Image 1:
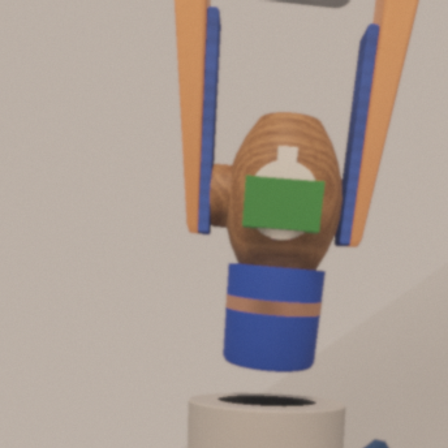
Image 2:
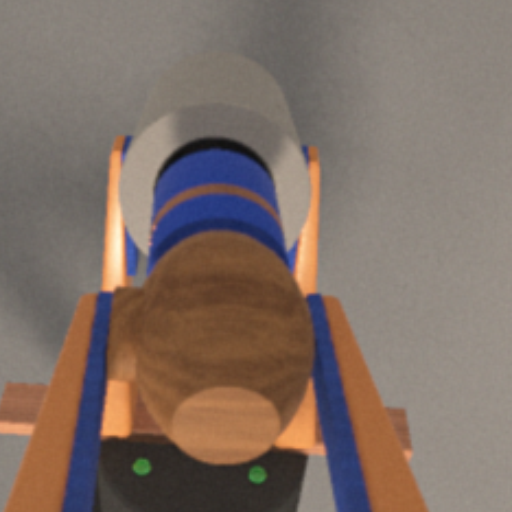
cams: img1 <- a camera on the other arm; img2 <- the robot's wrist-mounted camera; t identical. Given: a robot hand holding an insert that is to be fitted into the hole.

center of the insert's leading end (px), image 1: x=268, y=361
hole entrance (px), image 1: x=266, y=400
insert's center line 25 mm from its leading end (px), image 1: x=278, y=253
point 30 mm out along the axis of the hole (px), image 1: x=271, y=271
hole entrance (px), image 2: x=214, y=195
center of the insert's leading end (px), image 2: x=214, y=201
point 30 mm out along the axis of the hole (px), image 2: x=212, y=263
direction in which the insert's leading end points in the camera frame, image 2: [-0.01, -0.47, 0.88]
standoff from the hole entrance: 9 mm
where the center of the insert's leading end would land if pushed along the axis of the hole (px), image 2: x=215, y=184
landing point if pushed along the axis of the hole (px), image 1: x=266, y=399

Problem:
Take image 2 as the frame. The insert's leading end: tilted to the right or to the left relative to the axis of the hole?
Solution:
left

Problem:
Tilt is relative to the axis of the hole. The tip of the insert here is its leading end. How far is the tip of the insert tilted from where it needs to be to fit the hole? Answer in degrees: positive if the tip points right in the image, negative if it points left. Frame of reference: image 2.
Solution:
-2.2°

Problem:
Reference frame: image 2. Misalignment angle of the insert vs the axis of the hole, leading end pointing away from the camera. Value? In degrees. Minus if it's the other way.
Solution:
-11.0

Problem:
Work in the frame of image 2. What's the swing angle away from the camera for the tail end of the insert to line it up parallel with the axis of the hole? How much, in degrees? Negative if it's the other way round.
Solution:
-11.0

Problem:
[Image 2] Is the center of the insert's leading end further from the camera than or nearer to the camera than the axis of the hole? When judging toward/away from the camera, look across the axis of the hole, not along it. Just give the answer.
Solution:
nearer

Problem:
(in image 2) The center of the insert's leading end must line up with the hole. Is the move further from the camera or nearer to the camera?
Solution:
further

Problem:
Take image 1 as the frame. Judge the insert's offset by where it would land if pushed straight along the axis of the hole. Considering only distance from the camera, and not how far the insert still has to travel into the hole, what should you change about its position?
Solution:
Move it closer to the camera

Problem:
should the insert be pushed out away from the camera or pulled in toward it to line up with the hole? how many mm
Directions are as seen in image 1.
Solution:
pulled in toward the camera, 2 mm

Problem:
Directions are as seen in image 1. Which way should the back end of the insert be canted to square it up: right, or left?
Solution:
It should be canted left.
